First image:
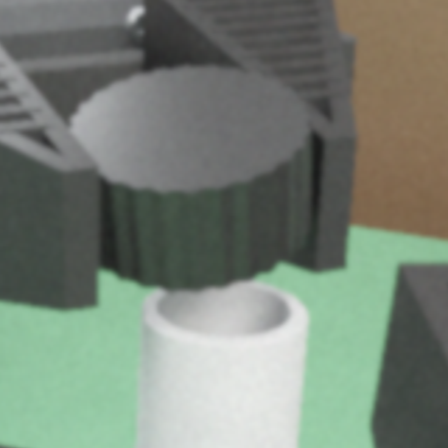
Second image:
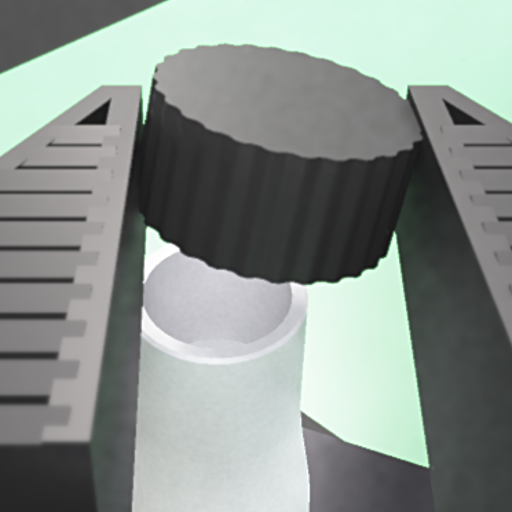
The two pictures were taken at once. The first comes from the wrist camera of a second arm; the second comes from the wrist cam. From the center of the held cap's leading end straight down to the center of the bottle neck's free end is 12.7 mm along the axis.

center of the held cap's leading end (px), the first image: [193, 223]
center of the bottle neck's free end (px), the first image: [223, 308]
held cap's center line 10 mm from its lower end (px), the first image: [189, 155]
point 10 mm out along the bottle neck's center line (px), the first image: [228, 238]
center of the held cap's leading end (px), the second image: [262, 211]
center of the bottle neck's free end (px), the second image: [217, 292]
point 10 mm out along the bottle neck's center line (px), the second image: [217, 229]
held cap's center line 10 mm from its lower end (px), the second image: [280, 132]
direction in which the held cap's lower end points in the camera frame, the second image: [-0.18, 0.88, 0.44]
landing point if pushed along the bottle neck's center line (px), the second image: [259, 292]
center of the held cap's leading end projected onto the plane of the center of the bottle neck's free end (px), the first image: [189, 314]
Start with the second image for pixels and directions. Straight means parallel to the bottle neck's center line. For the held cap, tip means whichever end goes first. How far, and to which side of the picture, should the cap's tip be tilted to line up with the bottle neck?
9.9° to the right
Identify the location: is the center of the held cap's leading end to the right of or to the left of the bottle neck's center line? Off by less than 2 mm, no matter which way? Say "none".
right
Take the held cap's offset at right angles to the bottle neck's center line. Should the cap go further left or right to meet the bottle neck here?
left
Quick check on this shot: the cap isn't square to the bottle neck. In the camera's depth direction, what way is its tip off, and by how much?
Toward the camera, 10.9°
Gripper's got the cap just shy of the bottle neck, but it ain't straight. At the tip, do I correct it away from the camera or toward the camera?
Away
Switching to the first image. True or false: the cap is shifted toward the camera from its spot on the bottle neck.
True
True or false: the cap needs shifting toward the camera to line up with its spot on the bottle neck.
False
